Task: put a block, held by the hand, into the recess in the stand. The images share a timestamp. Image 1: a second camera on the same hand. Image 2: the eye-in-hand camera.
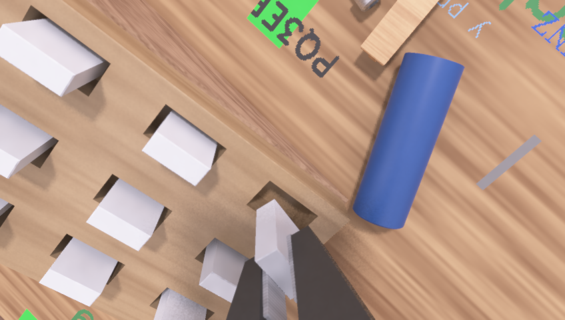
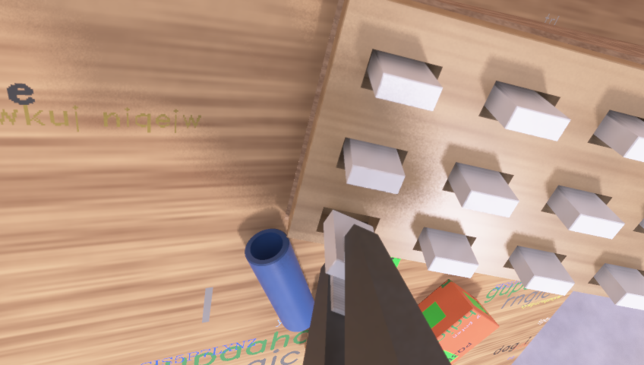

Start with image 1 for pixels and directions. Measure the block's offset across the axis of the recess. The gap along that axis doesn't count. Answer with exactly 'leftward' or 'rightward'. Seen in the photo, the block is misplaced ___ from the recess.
leftward
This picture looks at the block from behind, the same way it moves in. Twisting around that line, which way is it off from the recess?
Clockwise.
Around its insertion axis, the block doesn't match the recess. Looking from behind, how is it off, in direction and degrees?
Clockwise by 15°
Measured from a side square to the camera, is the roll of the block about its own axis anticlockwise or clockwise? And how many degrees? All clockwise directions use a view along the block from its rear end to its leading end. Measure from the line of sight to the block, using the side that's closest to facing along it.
30° anticlockwise
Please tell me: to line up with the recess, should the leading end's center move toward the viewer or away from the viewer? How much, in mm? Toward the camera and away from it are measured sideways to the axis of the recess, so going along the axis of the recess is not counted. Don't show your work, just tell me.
2.5 mm toward
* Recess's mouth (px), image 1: [282, 210]
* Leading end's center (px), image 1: [280, 221]
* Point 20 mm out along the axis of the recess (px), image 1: [287, 247]
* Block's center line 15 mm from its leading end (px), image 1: [282, 249]
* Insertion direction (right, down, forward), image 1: [-0.06, -0.43, 0.90]
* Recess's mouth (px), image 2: [347, 224]
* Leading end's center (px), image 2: [348, 224]
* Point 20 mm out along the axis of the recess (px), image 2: [350, 260]
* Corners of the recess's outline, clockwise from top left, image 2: [323, 206], [380, 218], [370, 241], [316, 231]
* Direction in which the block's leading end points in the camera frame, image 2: [-0.02, -0.55, 0.83]
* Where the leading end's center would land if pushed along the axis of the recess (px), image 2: [347, 219]
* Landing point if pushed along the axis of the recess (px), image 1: [279, 216]
